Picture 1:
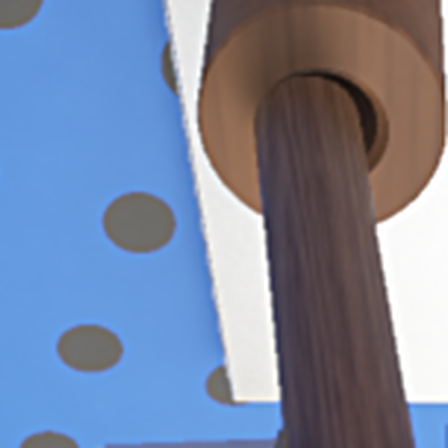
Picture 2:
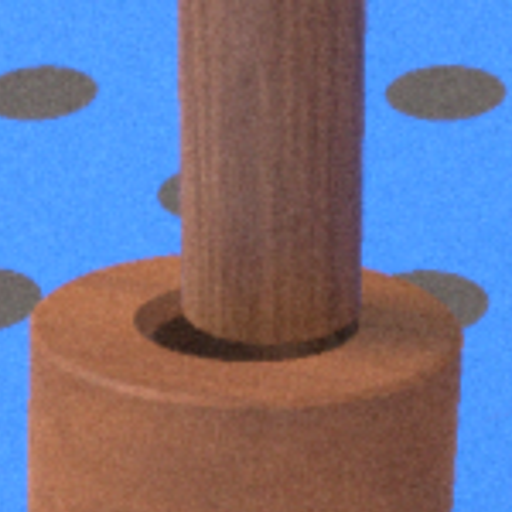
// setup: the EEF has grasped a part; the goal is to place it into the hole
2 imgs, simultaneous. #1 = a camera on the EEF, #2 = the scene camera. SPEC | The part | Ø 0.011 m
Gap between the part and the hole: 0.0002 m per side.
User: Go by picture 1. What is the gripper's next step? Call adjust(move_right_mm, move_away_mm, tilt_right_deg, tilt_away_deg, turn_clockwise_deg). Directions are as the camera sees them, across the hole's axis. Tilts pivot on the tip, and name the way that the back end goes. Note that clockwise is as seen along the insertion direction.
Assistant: adjust(1.8, 0.8, -7, 1, 0)
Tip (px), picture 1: (306,127)
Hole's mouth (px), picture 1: (323,131)
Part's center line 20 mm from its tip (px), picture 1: (324,257)
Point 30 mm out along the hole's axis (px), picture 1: (315,338)
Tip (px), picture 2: (271,303)
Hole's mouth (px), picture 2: (245,321)
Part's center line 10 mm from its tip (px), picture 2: (271,150)
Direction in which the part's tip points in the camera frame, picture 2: [0.03, 0.82, 0.57]
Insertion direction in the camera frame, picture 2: [-0.01, 0.88, 0.47]
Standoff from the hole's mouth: 0.8 mm
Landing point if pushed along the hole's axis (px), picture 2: (270,315)
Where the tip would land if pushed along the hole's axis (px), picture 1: (306,122)
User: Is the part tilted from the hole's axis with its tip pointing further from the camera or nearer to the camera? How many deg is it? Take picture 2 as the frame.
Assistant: 6° further
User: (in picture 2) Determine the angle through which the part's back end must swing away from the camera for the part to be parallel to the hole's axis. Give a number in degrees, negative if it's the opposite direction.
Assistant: 6
